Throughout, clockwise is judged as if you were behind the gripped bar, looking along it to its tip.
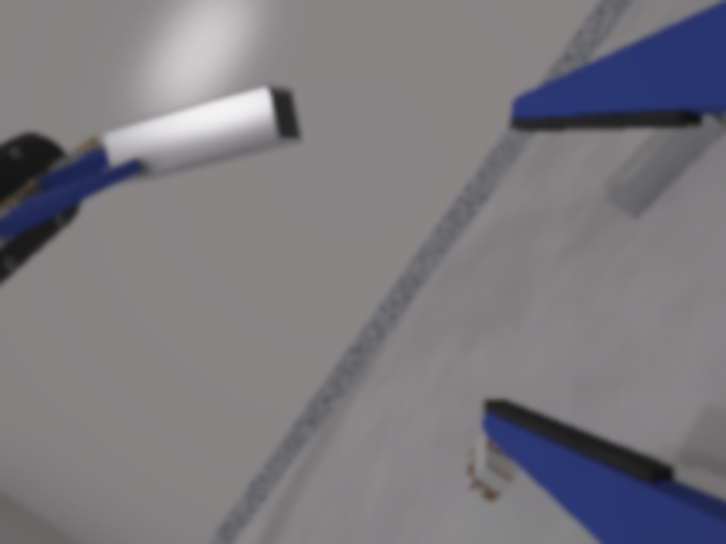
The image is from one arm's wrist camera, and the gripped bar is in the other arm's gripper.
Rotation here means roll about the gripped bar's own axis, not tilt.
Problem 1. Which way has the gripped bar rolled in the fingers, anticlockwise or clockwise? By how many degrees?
25° anticlockwise
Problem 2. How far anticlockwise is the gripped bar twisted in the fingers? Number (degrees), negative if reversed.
25
